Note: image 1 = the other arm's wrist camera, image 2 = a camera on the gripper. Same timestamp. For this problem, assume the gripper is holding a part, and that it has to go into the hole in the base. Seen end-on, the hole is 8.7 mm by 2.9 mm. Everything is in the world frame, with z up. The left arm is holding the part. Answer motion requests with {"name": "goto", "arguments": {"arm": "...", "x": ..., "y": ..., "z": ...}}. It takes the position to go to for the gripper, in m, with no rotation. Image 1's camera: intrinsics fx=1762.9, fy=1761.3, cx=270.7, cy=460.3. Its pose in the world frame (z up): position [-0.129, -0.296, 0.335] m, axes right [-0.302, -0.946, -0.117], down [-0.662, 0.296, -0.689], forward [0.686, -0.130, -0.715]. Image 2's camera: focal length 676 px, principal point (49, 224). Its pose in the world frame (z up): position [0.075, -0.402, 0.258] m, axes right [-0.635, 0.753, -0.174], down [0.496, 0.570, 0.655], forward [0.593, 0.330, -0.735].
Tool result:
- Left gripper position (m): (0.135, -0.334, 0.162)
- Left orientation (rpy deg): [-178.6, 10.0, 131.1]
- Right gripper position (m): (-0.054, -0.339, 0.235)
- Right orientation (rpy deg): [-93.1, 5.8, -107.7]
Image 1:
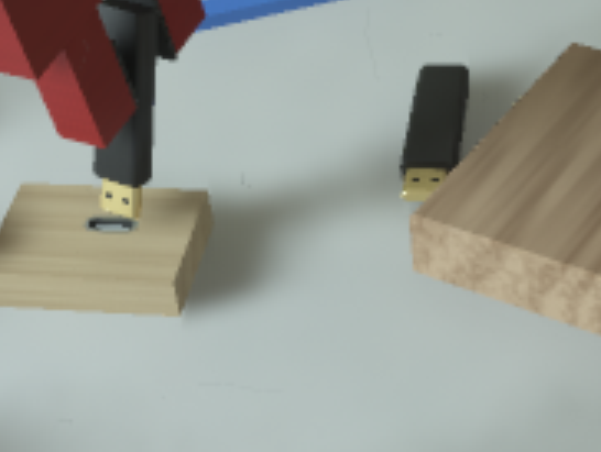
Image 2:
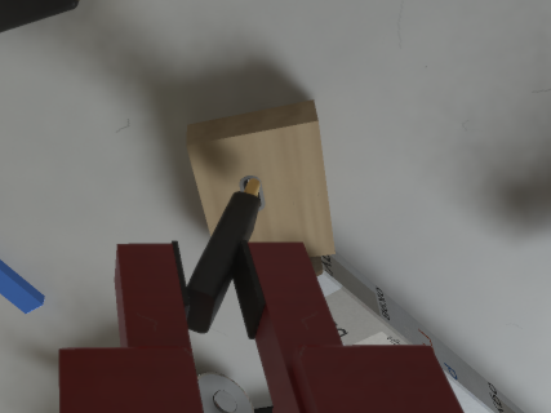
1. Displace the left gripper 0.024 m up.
{"name": "goto", "arguments": {"arm": "left", "x": 0.135, "y": -0.334, "z": 0.186}}

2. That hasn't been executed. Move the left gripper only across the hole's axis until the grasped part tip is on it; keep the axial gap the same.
{"name": "goto", "arguments": {"arm": "left", "x": 0.136, "y": -0.332, "z": 0.162}}
